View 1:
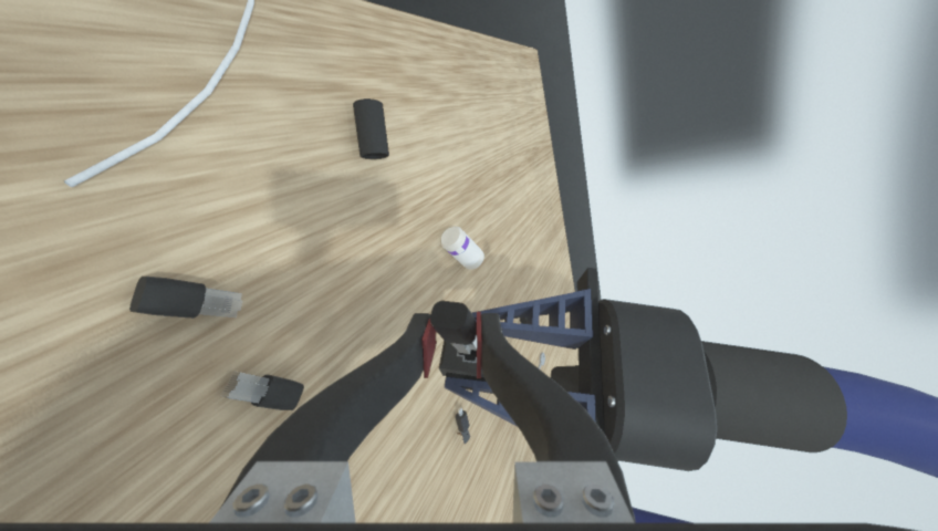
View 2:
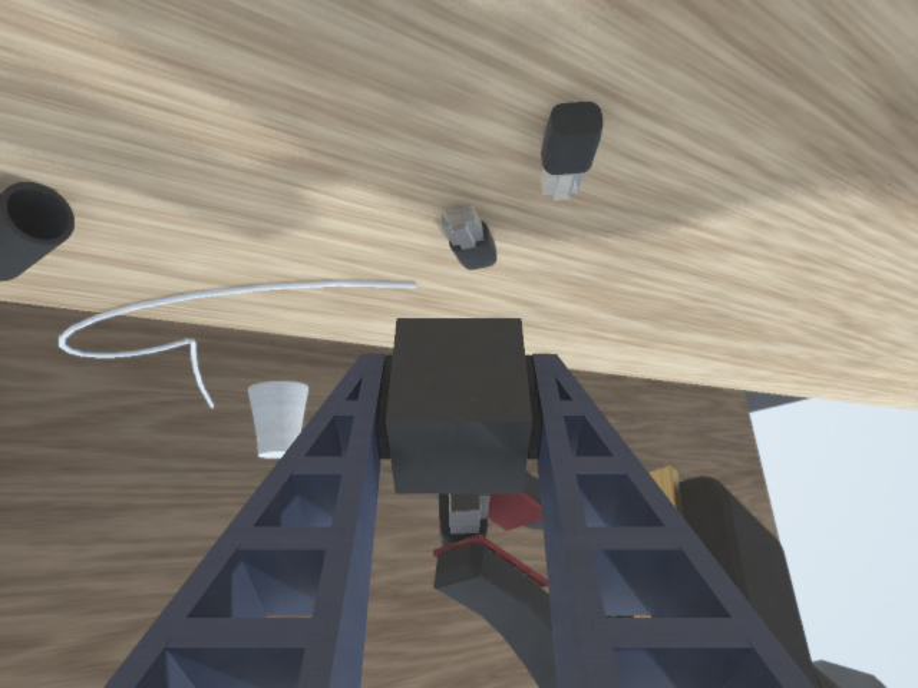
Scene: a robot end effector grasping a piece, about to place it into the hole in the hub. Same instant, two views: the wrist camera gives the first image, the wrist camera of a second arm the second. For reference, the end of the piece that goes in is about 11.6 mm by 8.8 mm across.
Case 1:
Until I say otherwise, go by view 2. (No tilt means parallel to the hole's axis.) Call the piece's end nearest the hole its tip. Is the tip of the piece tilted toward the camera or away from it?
toward
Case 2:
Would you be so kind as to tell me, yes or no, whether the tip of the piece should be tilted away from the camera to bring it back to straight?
Yes
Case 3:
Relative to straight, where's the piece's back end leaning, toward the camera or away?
It's leaning away from the camera.
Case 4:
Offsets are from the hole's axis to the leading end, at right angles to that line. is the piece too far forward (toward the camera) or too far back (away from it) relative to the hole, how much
too far back, 1.8 mm
